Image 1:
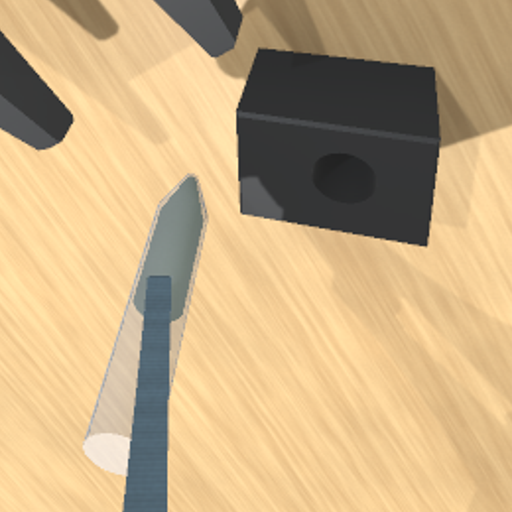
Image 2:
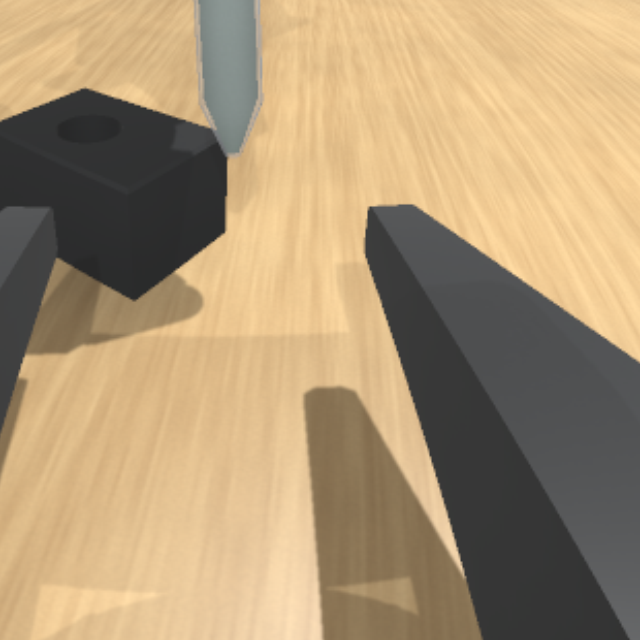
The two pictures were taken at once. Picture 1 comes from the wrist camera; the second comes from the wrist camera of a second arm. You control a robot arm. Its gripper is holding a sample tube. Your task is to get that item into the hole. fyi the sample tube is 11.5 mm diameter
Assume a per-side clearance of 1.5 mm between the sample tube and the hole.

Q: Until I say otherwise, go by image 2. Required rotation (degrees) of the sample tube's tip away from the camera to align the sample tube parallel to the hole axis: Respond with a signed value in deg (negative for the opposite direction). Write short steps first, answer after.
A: If it were straight, the sample tube would be seen about 63° from end-on
It's seen about 67° from end-on
Its back end leans 67 - 63 = 4° farther from the camera, so its tip points closer to the camera
So: +4
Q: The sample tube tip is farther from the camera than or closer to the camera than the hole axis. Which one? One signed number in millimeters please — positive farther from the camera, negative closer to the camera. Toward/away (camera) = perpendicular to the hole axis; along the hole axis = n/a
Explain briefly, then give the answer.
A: Image 2: tip at [233, 154], hole at [88, 128]
Image 1: tip at [192, 177], hole at [343, 178]
Let g be the gap along the axis, d the offset away from image 2's camera, and s the offset to the right in image 2
s ≈ 28.6 mm
In image 2 it looks -6.8 mm out along the axis: 0.91 g + 0.41 d - 0.05 s = -6.8
In image 1 it looks -34.5 mm across the axis (right is positive): 0.69 d - 0.72 s = -34.5
Solving: g = 3.2 mm, d = -20.2 mm
So: -20.2
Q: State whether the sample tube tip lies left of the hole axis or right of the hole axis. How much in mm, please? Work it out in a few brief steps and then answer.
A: Tip at [233, 154], hole at [88, 128]
Gap along the axis ≈ 3.1 mm
Pushed straight in, it lands at [232, 169]
Its miss has a component of 142.7 px right
Scale that way ≈ 4.98 px/mm
Offset = 142.7 / 4.98 = 28.7 mm
So: 28.7 mm right
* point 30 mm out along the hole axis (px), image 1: [330, 306]
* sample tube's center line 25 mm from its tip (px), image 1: [165, 277]
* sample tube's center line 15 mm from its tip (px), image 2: [230, 77]
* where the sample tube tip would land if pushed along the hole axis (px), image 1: [196, 167]
